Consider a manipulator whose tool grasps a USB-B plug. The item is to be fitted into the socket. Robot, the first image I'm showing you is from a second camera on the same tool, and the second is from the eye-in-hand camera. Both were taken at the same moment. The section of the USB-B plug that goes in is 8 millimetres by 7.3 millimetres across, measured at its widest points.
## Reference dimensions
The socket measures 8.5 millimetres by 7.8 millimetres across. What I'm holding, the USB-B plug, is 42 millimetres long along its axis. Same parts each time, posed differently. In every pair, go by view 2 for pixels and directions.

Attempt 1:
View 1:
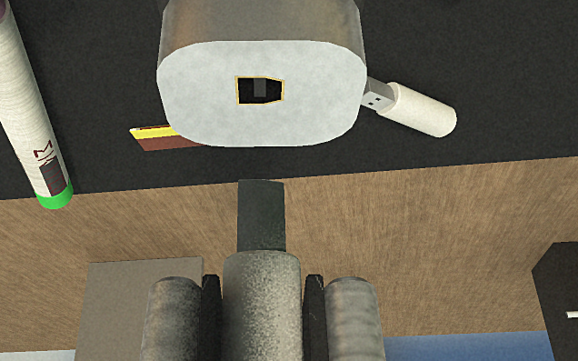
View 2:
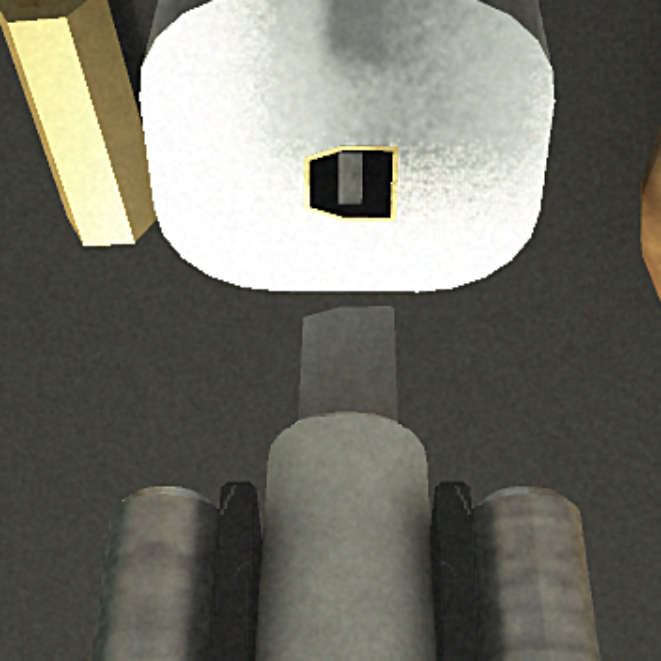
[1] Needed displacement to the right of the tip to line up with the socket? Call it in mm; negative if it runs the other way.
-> 0.1
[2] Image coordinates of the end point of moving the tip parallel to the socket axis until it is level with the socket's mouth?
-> [350, 183]

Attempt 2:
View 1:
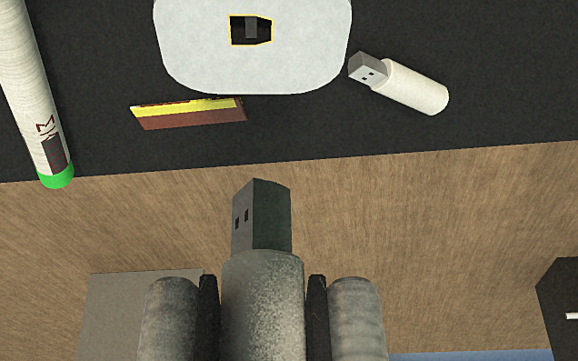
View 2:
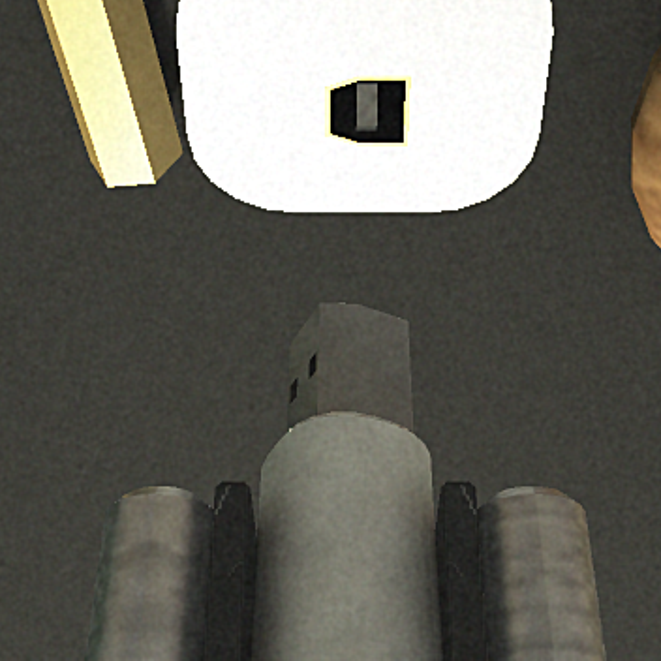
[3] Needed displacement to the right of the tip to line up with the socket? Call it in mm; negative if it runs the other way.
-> 2.2
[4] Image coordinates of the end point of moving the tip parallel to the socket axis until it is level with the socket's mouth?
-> [345, 89]

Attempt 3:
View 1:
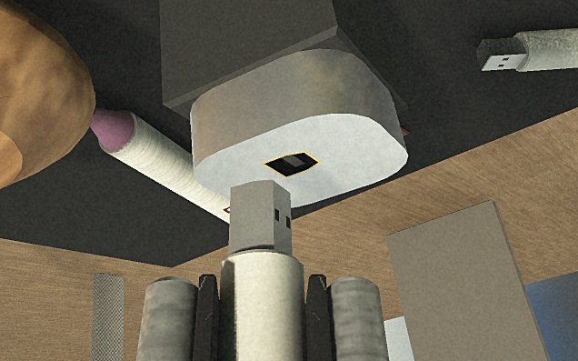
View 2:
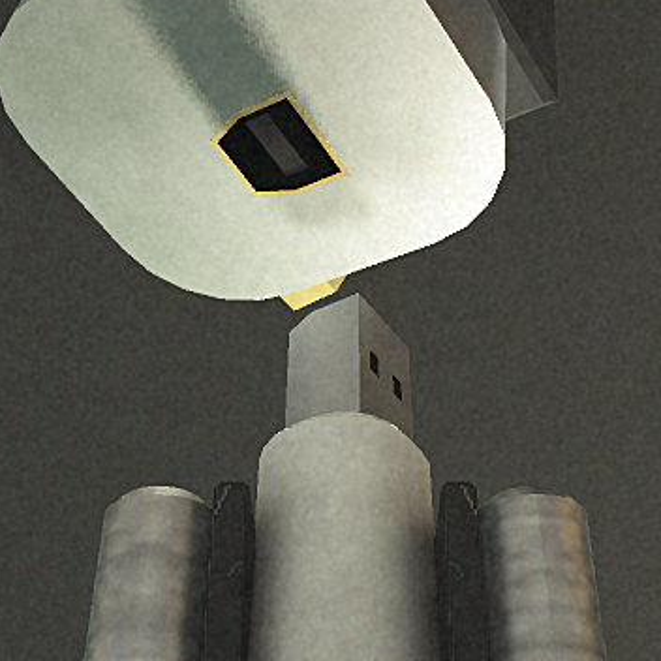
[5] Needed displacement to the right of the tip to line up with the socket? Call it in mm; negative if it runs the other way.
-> -8.7
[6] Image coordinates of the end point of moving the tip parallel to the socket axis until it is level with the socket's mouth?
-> [357, 256]

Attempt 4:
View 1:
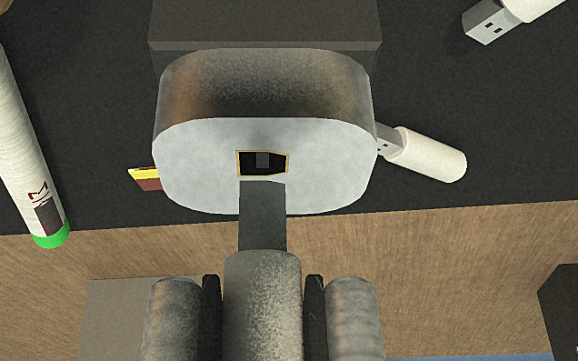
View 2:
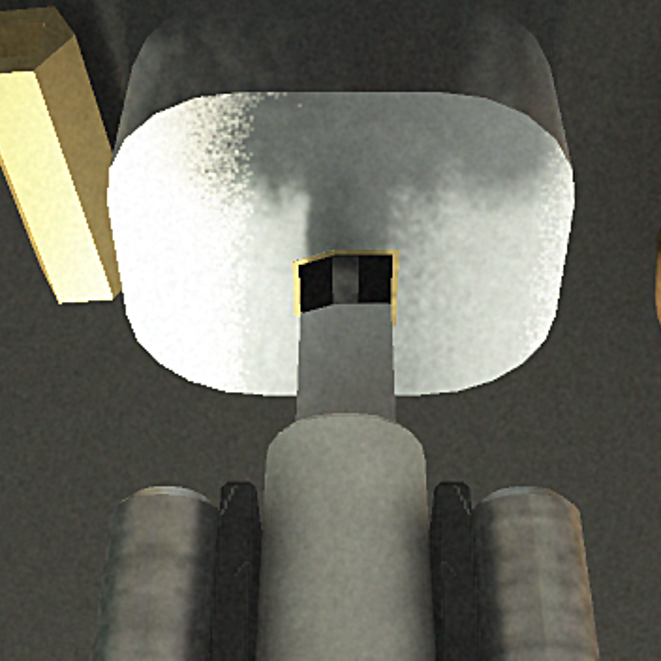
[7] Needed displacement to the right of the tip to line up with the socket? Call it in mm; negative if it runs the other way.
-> 0.0
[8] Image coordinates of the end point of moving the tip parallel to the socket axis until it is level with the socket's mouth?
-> [345, 288]

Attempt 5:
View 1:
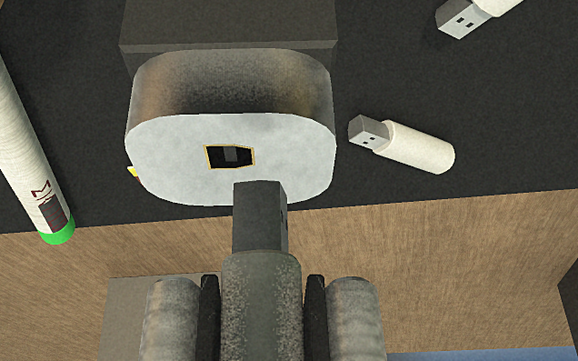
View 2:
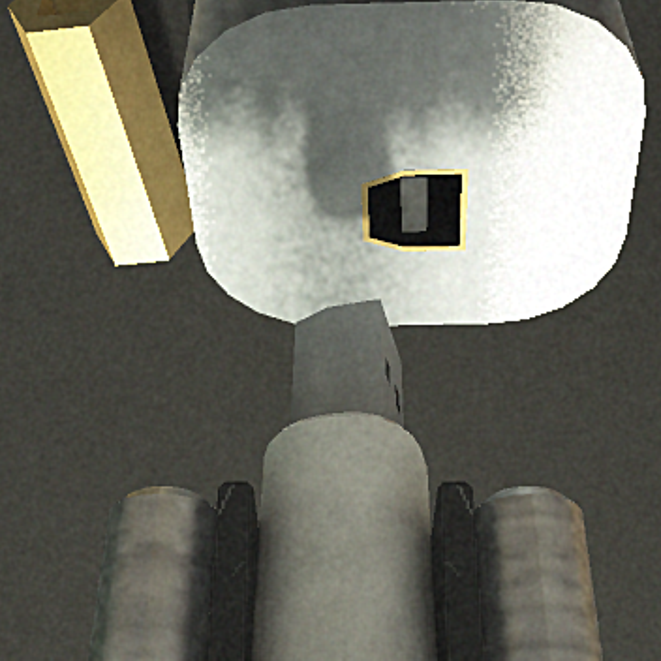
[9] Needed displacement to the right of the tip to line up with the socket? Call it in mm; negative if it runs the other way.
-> 5.9
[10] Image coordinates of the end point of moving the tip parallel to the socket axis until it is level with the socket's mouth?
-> [347, 255]

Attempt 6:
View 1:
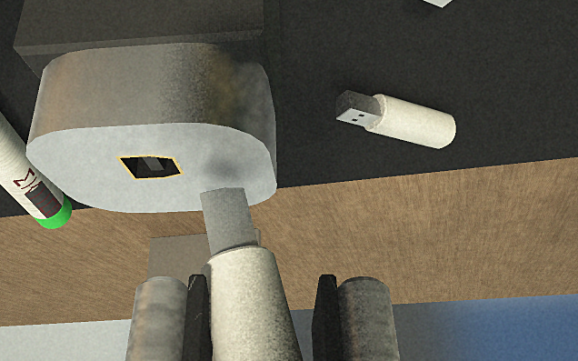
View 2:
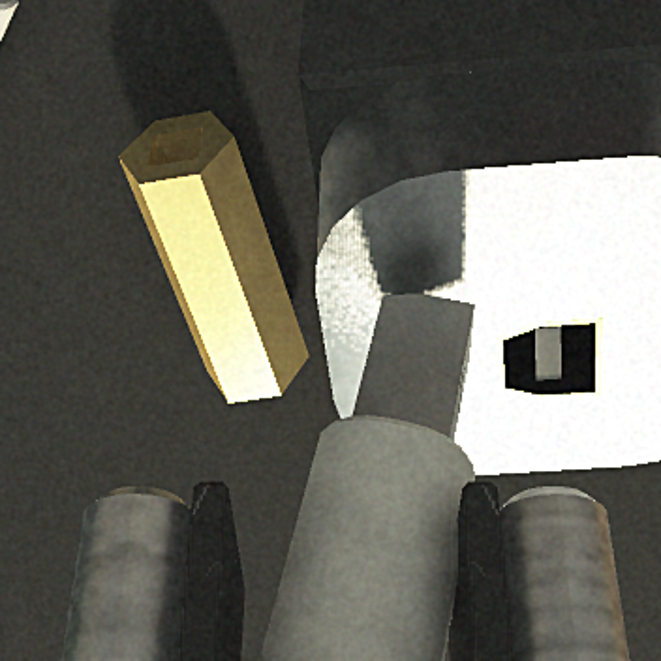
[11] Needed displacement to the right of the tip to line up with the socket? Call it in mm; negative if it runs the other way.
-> 9.6
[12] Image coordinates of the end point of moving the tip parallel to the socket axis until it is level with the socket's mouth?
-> [426, 295]
